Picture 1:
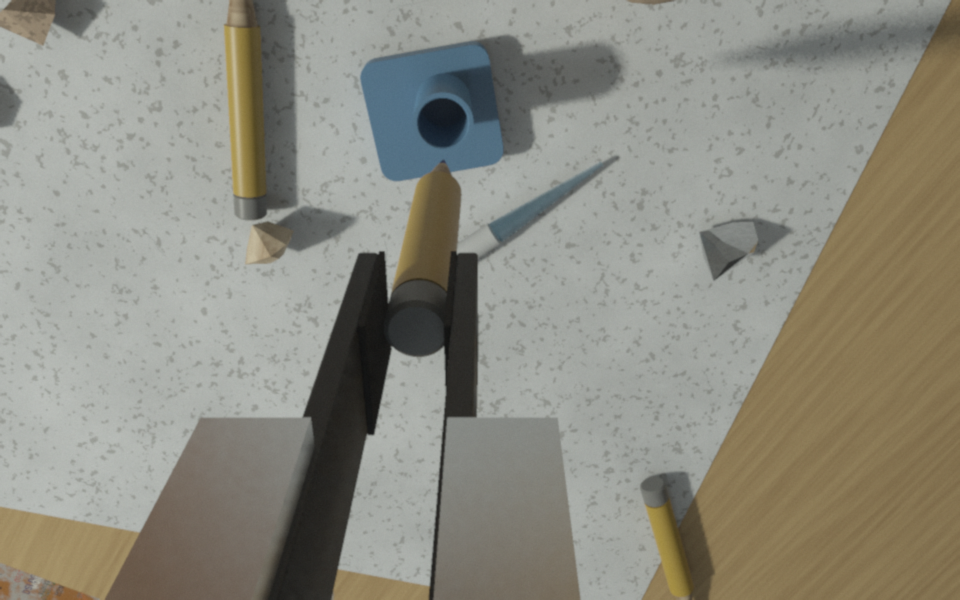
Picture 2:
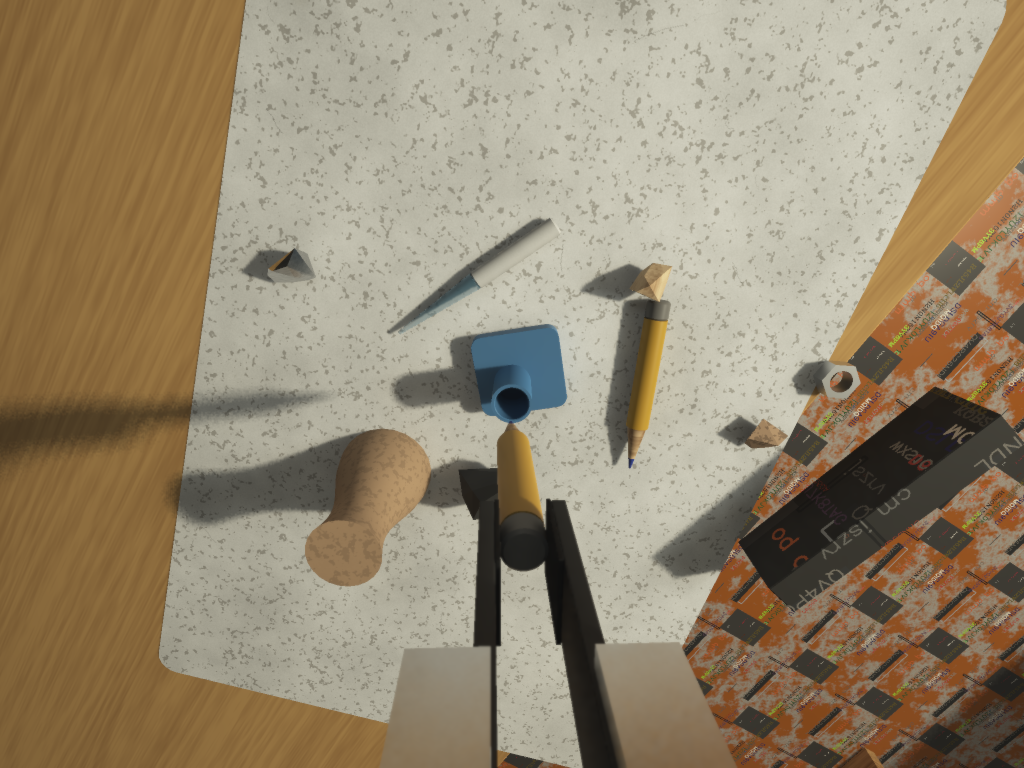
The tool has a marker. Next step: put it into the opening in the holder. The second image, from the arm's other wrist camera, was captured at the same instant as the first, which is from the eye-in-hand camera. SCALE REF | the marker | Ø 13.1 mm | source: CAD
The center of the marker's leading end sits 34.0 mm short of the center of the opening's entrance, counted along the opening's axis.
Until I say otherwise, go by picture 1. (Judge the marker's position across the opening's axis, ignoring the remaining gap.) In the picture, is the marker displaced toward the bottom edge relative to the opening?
Yes
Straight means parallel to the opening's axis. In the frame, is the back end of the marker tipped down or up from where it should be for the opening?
down
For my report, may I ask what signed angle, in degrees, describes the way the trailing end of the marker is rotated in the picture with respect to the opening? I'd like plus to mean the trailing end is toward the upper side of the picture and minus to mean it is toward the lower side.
-3°
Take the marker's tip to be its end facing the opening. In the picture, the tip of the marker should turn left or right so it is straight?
left
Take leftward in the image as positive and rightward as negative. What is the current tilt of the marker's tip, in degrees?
-3°
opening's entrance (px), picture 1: x=443, y=123
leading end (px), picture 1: x=443, y=161
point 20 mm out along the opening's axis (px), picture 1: x=443, y=137
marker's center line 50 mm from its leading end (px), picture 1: x=433, y=225
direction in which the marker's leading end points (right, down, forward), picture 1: [0.00, -0.48, 0.88]
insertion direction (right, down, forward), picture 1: [-0.05, -0.44, 0.90]
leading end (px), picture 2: x=510, y=422
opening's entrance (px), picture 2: x=511, y=403
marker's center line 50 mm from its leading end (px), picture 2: x=515, y=469
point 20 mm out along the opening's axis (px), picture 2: x=511, y=418
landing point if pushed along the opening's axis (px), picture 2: x=511, y=396
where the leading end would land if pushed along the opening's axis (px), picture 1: x=443, y=134
